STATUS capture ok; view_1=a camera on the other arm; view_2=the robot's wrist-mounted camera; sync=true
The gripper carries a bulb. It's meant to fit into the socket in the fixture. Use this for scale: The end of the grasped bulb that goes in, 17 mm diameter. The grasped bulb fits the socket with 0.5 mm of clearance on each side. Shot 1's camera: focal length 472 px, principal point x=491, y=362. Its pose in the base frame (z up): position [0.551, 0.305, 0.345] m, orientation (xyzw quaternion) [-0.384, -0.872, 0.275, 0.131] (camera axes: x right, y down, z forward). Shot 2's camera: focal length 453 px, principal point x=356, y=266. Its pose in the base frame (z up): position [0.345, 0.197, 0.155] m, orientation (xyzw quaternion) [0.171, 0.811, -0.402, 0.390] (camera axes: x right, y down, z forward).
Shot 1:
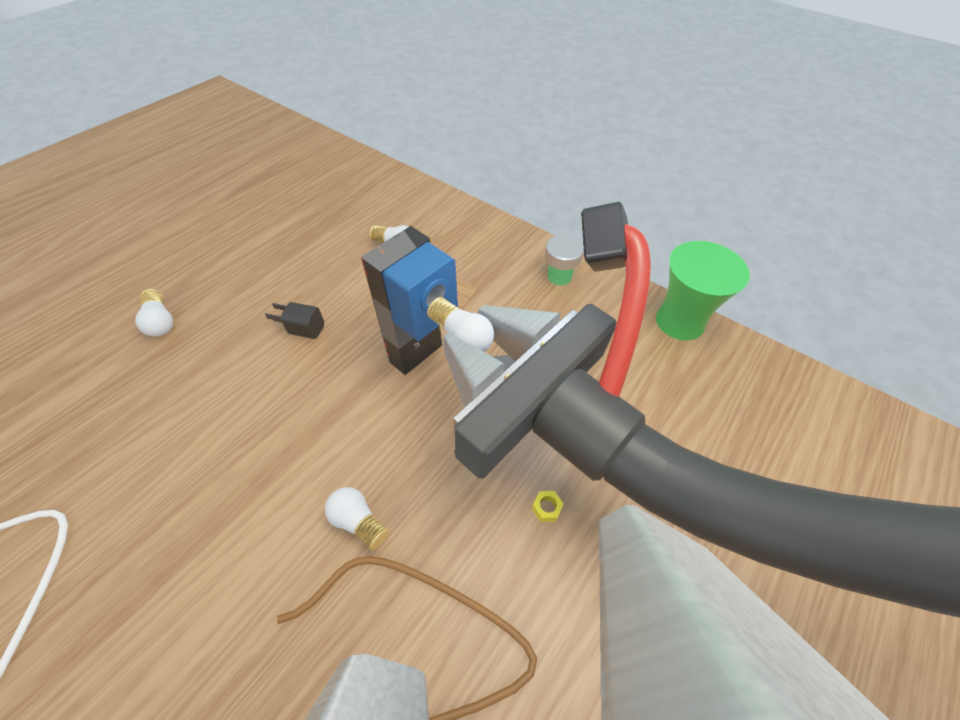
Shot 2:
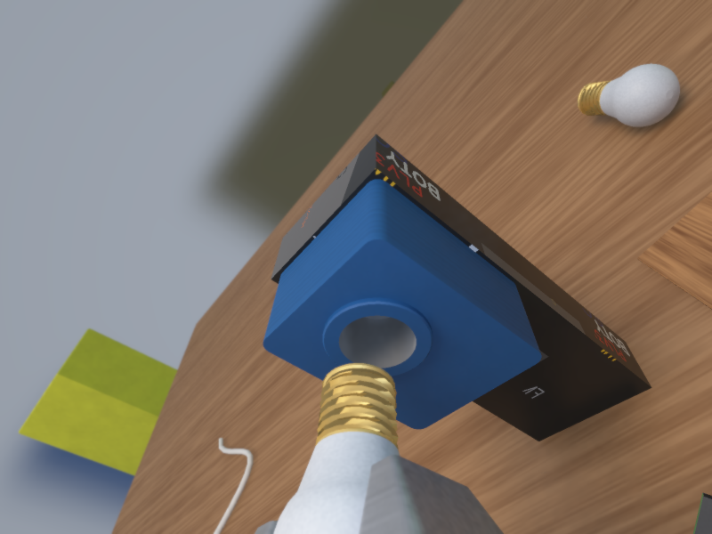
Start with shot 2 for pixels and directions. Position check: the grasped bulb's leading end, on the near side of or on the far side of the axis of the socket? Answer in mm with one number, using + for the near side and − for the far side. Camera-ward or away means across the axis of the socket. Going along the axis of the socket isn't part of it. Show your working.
Shot 2: leading end at x=359, y=385, socket at x=377, y=343
Shot 1: leading end at x=435, y=307, socket at x=435, y=295
Let g be the gap along the axis, d the offset away from shot 2's camera, and s the offset to the right in shot 2
s ≈ -4.0 mm
In shot 2 it looks 9.4 mm out along the axis: 0.74 g + 0.67 d + 0.02 s = 9.4
In shot 1 it looks 6.5 mm across the axis (down is positive): 0.99 d - 0.15 s = 6.5
Solving: g = 7.4 mm, d = 6.0 mm
Final answer: -6.0

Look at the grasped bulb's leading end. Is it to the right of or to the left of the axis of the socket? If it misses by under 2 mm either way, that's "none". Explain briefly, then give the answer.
Leading end at x=359, y=385, socket at x=377, y=343
Gap along the axis ≈ 7.4 mm
Pushed straight in, it lands at x=360, y=359
Its miss has a component of 16.9 px left
Scale that way ≈ 4.23 px/mm
Offset = 16.9 / 4.23 = 4.0 mm
Final answer: left
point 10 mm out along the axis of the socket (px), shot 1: x=445, y=302
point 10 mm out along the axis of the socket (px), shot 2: x=377, y=378
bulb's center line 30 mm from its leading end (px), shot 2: x=353, y=525
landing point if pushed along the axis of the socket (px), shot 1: x=428, y=301

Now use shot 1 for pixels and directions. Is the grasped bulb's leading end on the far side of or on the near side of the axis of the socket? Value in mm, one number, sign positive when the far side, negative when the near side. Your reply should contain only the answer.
-3.0
